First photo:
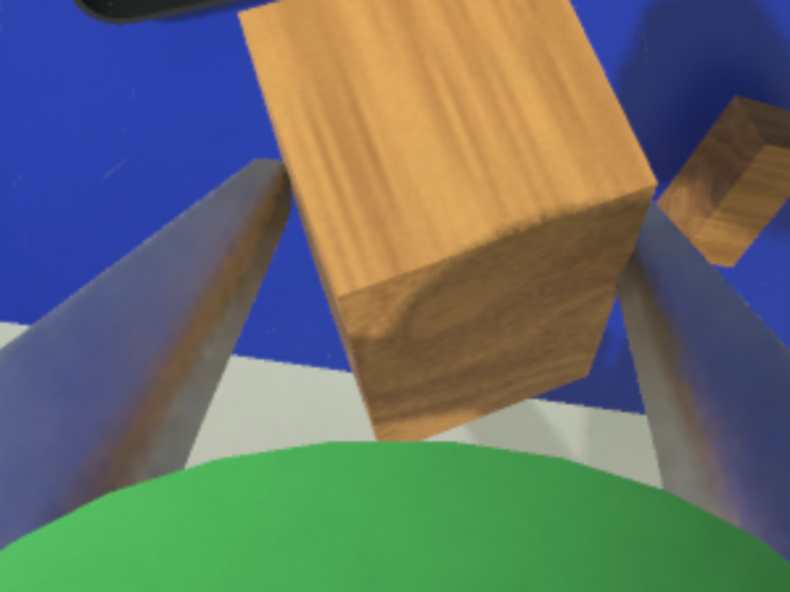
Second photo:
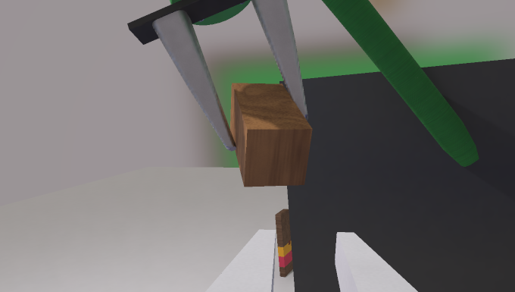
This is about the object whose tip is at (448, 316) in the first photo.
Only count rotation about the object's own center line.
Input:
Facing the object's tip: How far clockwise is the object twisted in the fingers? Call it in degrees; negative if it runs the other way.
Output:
25
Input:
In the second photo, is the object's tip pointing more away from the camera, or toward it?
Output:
Toward
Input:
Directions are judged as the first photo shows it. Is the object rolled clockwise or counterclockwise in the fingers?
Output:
Counterclockwise
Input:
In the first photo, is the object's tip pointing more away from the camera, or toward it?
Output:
Away
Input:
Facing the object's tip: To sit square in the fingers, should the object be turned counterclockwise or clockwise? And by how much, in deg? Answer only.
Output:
25° counterclockwise
